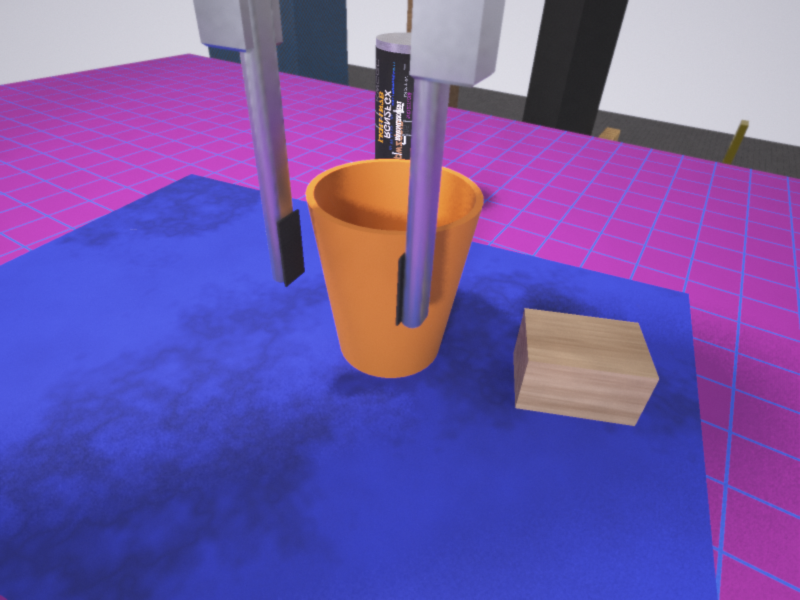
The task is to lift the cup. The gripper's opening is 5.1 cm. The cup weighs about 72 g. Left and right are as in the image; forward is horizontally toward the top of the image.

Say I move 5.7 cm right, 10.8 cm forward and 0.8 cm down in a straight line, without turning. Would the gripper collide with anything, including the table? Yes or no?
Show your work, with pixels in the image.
Path of the gripper's tip: (347, 297) to (457, 203)
Height above the table: 6.9 cm to 6.1 cm
After 1.2 cm, a finger hits the cup at (316, 211).
Answer: Yes
